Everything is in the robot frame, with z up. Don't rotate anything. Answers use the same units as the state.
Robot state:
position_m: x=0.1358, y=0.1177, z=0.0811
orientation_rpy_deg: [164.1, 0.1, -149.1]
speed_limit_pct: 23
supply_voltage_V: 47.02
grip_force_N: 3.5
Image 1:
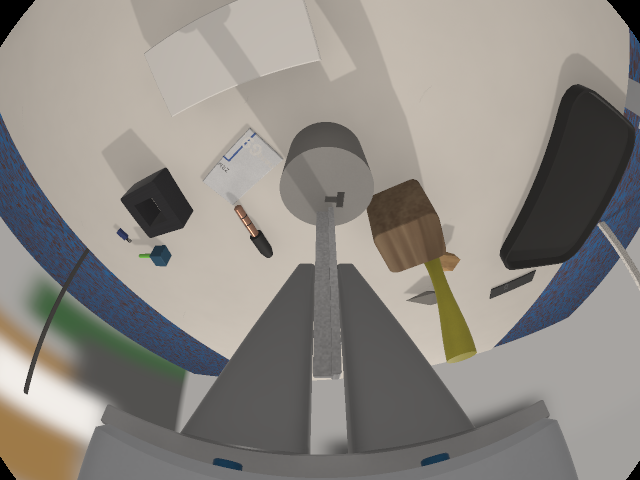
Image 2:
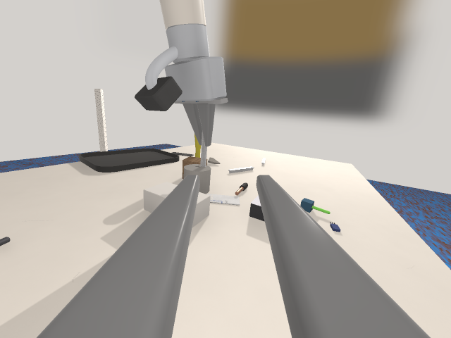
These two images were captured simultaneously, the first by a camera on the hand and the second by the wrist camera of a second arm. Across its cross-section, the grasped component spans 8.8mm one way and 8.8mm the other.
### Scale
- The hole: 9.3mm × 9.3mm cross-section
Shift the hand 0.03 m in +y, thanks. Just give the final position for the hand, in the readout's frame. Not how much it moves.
x=0.1358, y=0.1477, z=0.0811
